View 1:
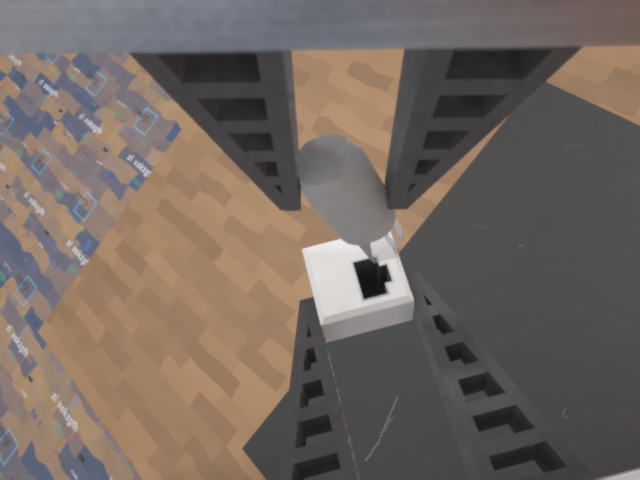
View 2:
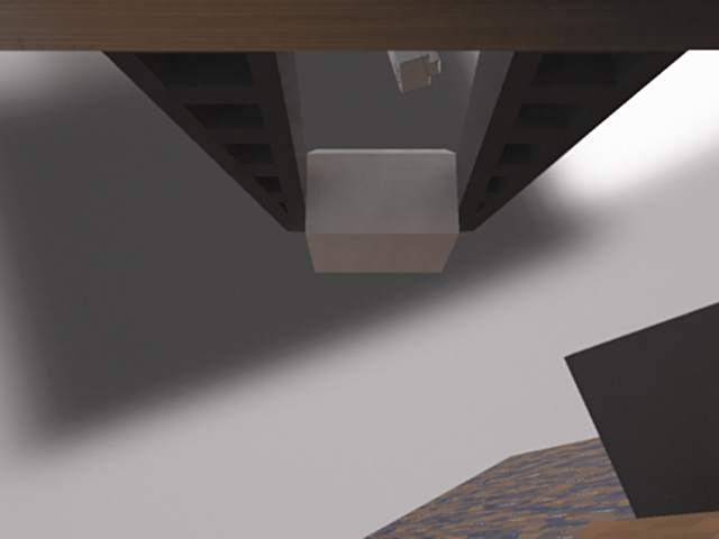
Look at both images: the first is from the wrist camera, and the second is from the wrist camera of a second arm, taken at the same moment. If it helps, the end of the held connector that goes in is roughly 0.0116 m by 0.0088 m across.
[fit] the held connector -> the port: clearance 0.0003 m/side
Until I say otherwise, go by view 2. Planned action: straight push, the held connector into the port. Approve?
No. Tilt the held connector's tail end 16° right, pivoting on its leading end. Roll it 8° counterclockwise, as seen from its tail end. Move the held connector 4.1 mm left. Then push it straight in.
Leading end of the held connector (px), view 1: (382, 240)
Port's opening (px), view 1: (370, 277)
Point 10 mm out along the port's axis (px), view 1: (368, 262)
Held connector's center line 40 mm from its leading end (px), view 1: (327, 165)
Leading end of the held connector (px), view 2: (415, 75)
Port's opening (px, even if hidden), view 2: (397, 167)
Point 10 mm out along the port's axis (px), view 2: (396, 123)
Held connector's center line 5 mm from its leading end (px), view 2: (408, 55)
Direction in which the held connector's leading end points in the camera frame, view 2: [0.27, 0.93, -0.26]
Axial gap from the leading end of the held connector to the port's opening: 21.3 mm
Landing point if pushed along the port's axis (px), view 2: (417, 167)
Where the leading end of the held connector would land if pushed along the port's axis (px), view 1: (383, 274)

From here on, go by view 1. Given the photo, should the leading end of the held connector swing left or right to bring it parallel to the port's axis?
Left

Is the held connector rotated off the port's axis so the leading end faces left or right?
Right

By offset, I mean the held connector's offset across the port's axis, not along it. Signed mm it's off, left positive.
-4.0 mm

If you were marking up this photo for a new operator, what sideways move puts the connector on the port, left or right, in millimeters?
Left, 4.0 mm
